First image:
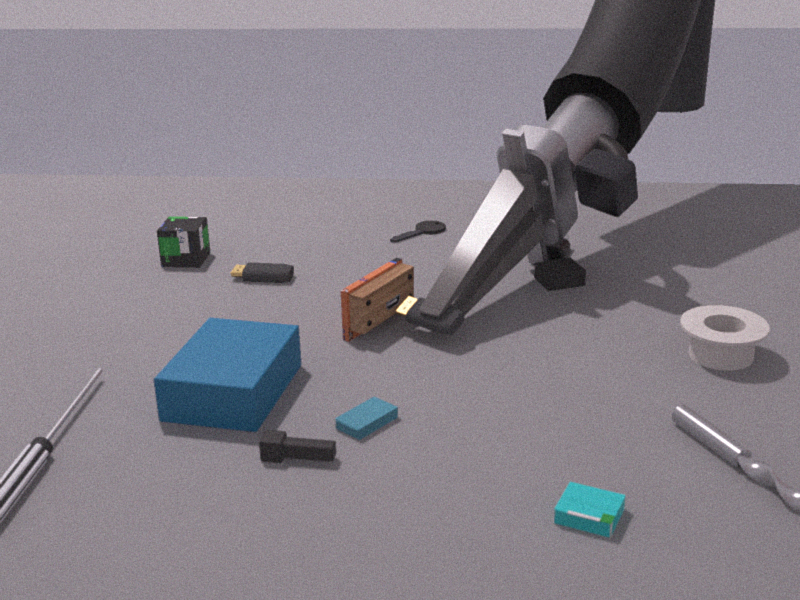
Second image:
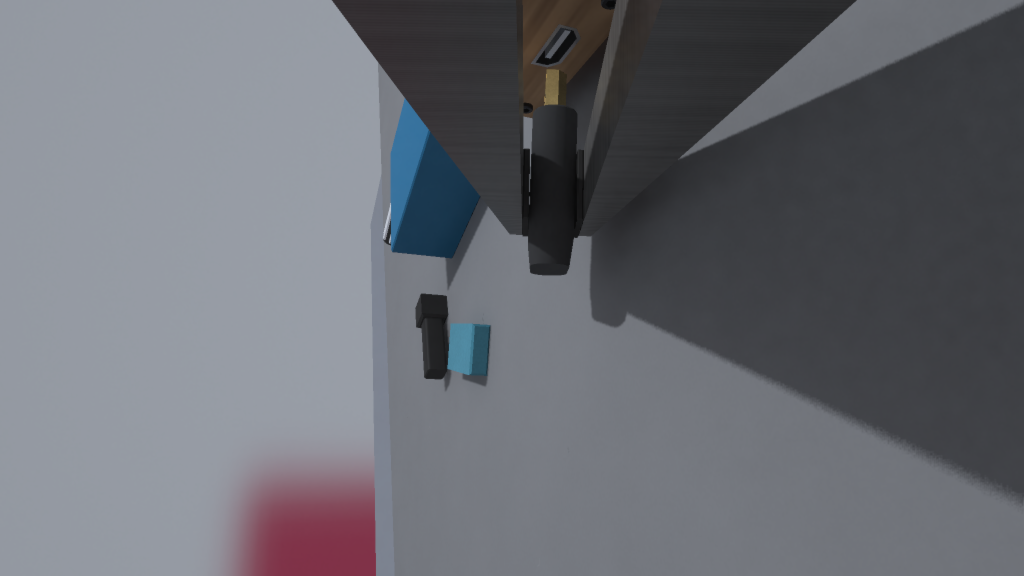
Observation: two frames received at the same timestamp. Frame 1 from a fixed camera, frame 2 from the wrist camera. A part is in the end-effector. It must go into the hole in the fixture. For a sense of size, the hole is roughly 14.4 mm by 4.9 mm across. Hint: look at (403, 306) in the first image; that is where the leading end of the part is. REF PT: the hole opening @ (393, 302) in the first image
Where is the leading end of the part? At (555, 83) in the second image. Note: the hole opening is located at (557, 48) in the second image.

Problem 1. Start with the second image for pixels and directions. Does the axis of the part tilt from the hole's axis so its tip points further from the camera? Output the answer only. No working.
no

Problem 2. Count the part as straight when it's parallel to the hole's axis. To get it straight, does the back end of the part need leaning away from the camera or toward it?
Toward the camera

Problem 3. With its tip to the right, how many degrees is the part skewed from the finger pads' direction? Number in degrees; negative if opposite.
1

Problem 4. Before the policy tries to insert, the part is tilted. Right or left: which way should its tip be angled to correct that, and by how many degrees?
Left, 2 degrees

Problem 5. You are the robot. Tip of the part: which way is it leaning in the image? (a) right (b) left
a

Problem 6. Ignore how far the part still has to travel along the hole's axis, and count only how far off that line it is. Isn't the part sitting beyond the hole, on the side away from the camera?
Yes

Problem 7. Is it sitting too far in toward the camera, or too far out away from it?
Too far out away from it

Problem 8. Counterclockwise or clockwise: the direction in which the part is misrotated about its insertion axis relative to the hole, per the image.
counterclockwise

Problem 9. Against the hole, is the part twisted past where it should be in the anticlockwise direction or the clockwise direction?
anticlockwise

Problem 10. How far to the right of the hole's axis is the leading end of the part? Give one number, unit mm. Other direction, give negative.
-0.5

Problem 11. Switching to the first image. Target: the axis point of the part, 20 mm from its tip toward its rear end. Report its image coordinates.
(427, 314)

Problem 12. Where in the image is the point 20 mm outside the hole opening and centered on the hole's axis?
(419, 309)

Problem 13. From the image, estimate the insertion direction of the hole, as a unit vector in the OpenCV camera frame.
[-0.83, -0.22, 0.51]

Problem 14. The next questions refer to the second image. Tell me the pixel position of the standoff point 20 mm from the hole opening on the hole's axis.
(557, 129)

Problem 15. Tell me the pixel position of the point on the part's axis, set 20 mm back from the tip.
(552, 169)

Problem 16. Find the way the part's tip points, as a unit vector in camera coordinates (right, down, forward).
[0.04, -0.99, 0.12]

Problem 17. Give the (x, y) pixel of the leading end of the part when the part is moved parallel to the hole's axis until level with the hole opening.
(555, 50)

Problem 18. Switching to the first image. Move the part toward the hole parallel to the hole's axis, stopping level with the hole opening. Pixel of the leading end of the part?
(392, 303)

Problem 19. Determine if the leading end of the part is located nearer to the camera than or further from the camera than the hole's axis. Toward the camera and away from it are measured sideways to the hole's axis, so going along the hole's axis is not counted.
nearer

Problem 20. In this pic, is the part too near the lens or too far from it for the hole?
Too near
